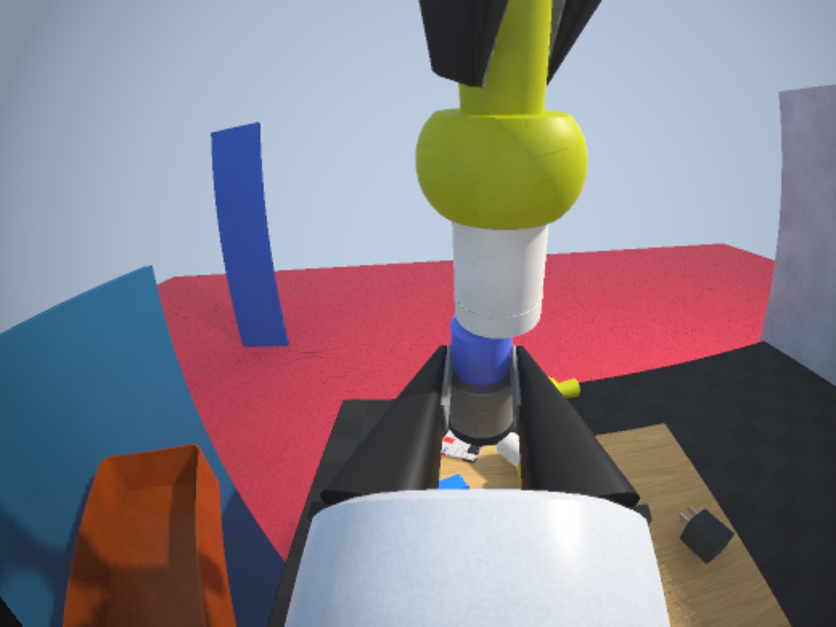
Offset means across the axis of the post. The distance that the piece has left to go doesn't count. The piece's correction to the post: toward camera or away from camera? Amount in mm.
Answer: Away from camera, 4 mm.
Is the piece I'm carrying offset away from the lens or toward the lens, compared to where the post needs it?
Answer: It's offset toward the lens.
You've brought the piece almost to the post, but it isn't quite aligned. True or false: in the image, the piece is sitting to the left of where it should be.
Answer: False
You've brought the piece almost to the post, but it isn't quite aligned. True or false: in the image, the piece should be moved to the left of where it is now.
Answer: True
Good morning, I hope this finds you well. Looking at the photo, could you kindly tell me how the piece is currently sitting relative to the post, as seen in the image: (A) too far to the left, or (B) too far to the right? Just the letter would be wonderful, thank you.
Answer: B
